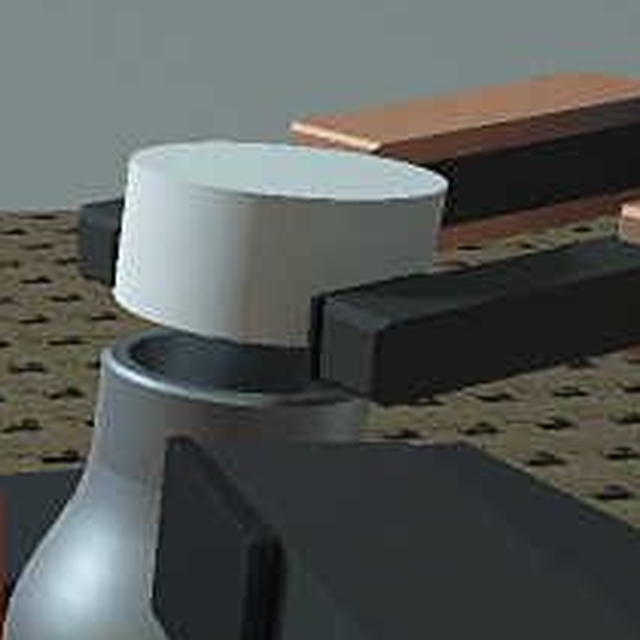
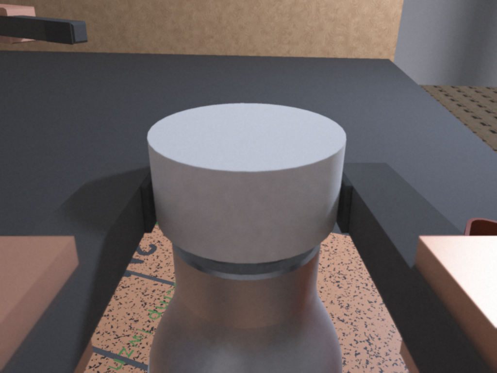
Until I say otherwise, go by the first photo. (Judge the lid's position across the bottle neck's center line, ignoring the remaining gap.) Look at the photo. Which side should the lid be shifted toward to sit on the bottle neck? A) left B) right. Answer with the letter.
A

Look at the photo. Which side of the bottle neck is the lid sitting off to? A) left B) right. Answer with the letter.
B

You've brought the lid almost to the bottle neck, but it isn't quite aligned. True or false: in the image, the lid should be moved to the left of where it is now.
True

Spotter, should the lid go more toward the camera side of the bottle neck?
Yes
